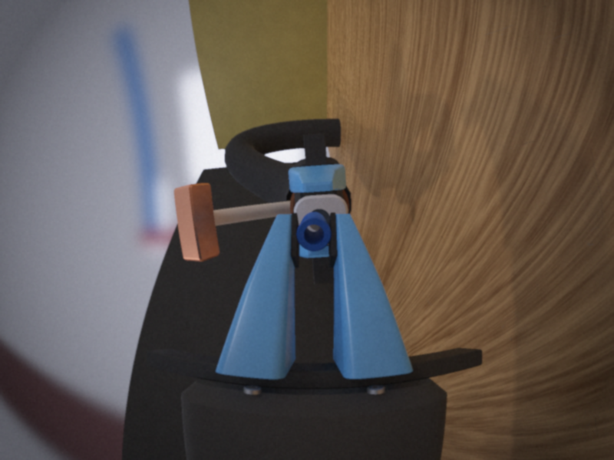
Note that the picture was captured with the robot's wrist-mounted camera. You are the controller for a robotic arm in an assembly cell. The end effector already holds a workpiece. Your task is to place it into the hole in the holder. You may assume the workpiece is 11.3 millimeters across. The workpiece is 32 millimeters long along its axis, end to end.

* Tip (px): (313, 224)
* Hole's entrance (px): (319, 220)
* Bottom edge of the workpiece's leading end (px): (313, 236)
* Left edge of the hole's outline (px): (307, 220)
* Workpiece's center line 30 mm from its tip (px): (313, 234)
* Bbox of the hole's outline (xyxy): [307, 208, 330, 231]
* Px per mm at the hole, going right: 2.0
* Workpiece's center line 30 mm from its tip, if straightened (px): (312, 237)
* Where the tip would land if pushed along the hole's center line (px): (314, 220)
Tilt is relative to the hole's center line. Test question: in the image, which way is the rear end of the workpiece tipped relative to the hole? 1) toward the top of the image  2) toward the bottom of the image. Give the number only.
1
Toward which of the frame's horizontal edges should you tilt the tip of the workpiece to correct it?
Toward the top edge
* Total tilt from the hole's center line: 2°
